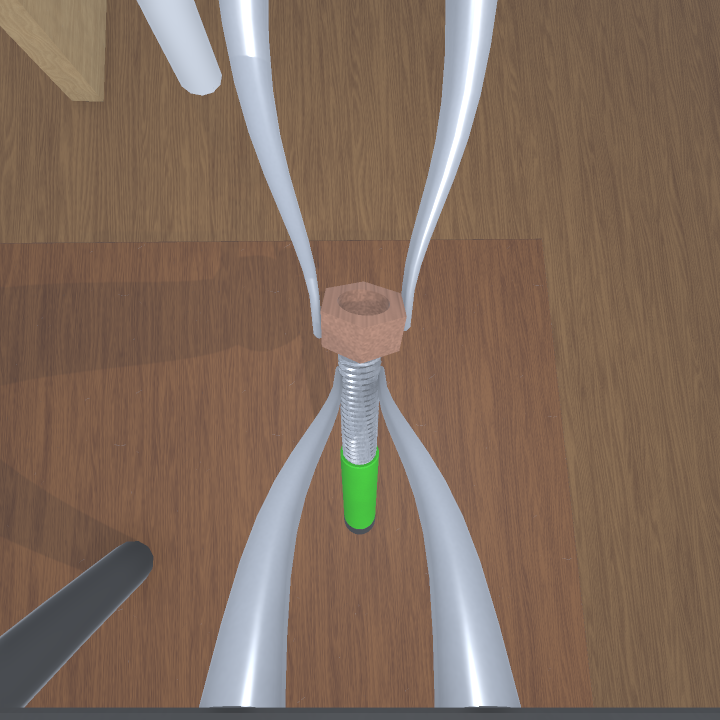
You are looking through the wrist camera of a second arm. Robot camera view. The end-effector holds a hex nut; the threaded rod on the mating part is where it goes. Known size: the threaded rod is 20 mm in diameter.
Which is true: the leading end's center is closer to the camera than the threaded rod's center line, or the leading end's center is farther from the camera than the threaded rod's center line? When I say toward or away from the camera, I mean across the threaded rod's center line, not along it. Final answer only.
Farther

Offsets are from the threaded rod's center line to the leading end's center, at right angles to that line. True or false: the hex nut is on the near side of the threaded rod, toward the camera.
False

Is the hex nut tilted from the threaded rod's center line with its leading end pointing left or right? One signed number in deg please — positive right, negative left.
-4.1

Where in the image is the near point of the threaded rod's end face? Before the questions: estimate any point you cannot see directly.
(359, 363)

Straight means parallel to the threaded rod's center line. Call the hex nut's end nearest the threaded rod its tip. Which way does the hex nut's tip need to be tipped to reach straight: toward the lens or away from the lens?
Toward the lens, by 8.4°.

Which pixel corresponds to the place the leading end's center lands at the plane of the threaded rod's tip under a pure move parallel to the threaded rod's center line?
(360, 348)

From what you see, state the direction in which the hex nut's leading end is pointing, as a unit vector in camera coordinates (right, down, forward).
[-0.07, 0.75, 0.66]

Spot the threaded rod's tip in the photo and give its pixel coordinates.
(359, 352)

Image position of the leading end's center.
(360, 336)

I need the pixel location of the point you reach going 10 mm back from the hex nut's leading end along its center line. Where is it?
(362, 316)
